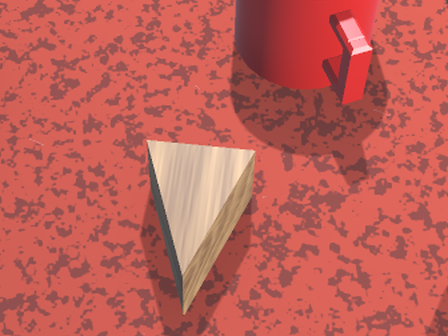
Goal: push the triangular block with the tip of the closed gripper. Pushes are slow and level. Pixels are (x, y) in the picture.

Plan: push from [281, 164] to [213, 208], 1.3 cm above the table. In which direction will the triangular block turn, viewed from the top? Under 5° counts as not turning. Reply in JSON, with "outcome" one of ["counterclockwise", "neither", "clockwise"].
{"outcome": "neither"}
